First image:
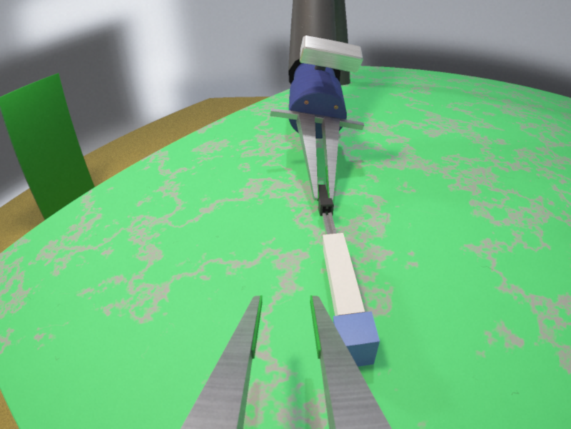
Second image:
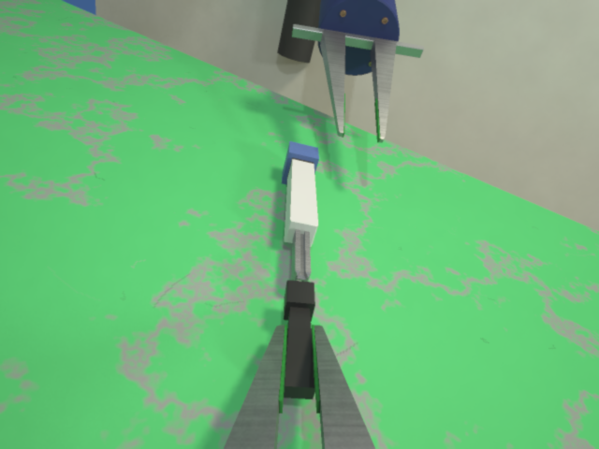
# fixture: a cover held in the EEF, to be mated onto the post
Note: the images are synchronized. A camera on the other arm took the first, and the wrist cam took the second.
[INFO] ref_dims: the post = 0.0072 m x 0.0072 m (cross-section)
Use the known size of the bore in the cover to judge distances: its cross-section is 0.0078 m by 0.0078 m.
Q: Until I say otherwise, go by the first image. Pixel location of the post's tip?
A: (326, 215)
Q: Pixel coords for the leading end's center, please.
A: (326, 210)
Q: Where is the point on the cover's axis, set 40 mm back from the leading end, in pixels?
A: (320, 189)
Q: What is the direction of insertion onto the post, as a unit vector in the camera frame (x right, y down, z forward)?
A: [0.03, 0.55, -0.84]
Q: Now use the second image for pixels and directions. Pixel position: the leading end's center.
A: (299, 289)
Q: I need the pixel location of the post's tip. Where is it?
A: (301, 279)
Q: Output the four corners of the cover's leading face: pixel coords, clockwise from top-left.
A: (287, 279), (314, 281), (310, 300), (284, 297)
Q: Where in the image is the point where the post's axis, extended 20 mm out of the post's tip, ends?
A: (301, 314)
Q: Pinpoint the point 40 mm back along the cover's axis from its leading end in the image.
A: (299, 379)
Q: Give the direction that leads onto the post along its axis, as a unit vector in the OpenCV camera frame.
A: [0.00, -0.57, 0.82]
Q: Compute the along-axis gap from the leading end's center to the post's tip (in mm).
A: 7.0 mm
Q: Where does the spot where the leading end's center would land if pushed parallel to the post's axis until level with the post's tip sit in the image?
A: (299, 278)
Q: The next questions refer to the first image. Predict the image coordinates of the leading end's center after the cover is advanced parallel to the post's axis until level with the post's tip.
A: (328, 215)
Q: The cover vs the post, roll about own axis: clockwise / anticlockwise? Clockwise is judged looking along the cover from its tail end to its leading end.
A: anticlockwise
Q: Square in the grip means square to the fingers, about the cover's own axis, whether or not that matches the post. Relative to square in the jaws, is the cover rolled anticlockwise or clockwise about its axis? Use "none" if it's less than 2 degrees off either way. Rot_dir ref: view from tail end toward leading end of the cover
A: clockwise
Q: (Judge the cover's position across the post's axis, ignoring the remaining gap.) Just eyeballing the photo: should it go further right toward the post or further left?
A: It should go further left.
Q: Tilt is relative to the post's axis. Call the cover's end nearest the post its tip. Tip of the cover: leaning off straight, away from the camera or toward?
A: Toward
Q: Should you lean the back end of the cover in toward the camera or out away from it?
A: toward
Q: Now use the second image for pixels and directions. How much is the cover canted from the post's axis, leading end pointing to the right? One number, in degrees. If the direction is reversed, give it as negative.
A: -0.1
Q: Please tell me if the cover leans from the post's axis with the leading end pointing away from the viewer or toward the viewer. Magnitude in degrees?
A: toward, 3.5 degrees
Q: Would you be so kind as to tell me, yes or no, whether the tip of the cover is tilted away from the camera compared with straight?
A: No
